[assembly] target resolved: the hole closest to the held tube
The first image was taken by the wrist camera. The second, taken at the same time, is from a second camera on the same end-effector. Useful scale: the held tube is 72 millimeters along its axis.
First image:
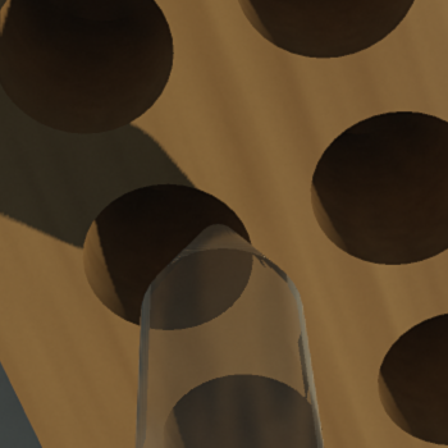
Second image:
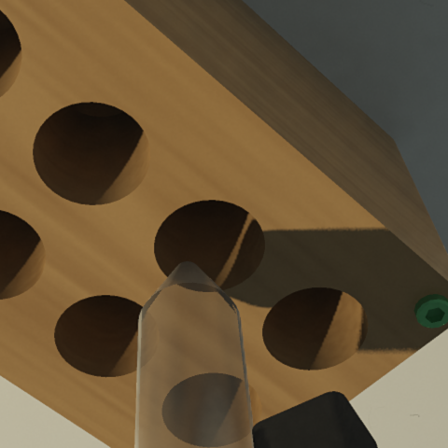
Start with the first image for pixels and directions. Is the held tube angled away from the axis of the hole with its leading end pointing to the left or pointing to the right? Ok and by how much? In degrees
0°
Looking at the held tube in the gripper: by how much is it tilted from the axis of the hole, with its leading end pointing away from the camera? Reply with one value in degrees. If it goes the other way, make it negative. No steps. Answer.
-1
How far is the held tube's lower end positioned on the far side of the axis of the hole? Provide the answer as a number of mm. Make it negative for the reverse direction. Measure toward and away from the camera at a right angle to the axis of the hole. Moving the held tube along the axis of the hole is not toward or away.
-2.4
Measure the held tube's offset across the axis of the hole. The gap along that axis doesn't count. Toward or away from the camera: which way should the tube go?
Away from the camera
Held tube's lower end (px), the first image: x=217, y=240
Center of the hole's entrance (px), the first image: x=167, y=259
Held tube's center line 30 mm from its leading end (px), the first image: x=227, y=422
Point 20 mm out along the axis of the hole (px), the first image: x=165, y=371
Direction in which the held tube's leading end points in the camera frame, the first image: [0.01, -0.42, 0.91]
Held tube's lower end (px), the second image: x=187, y=271
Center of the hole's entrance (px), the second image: x=209, y=247
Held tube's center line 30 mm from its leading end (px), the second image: x=192, y=393
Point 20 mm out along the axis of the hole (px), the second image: x=216, y=323
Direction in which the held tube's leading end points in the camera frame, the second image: [0.01, -0.49, 0.87]
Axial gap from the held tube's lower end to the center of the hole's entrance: 0.2 mm
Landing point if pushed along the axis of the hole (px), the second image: x=187, y=270
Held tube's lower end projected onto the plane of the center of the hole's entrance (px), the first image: x=217, y=239
